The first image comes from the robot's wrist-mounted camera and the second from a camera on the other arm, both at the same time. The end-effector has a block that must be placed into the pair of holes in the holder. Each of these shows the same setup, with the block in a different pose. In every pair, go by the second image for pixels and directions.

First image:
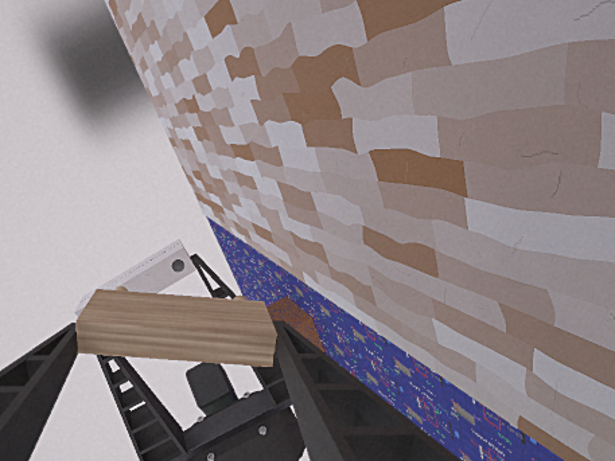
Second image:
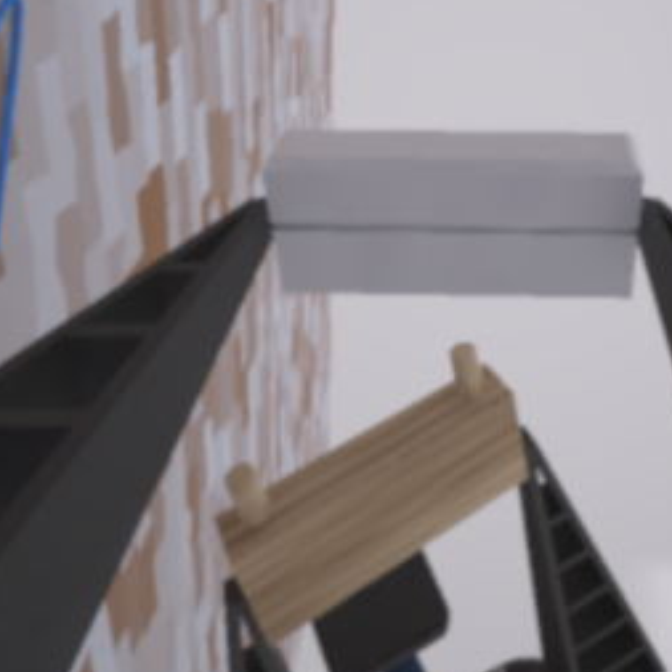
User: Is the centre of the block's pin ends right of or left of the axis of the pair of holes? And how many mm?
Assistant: left, 19.7 mm
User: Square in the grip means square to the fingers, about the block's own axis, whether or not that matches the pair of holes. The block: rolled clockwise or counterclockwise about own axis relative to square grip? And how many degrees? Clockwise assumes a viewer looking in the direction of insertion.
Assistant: clockwise, 5 deg

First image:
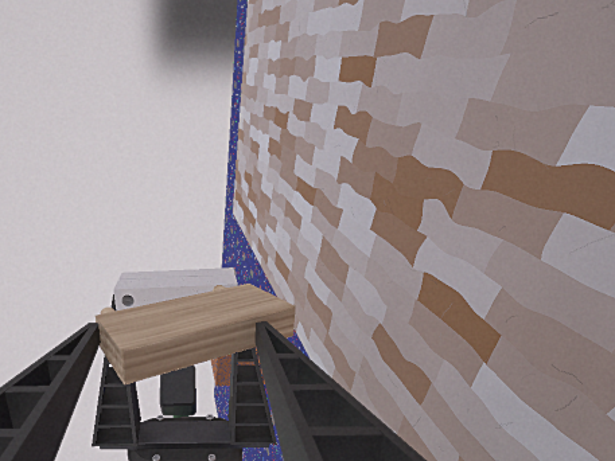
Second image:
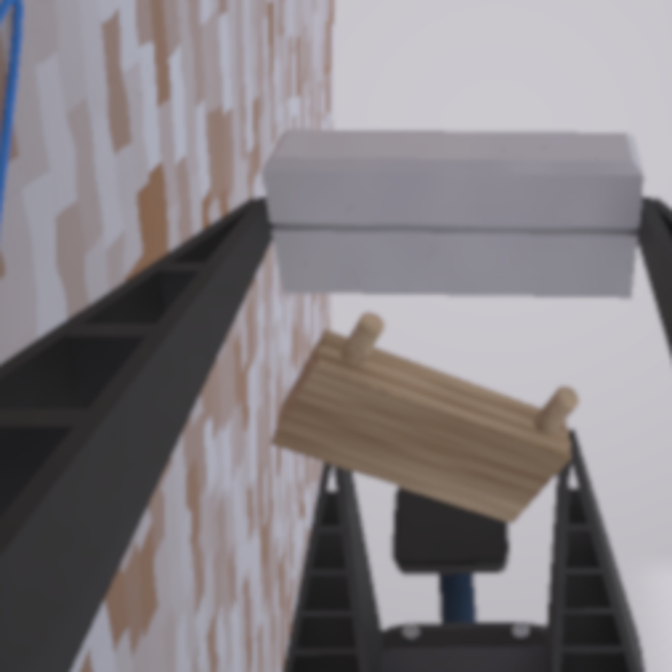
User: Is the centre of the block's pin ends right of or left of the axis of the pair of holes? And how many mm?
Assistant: right, 2.6 mm
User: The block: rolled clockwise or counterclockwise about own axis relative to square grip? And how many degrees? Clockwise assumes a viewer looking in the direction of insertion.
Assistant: 0 deg
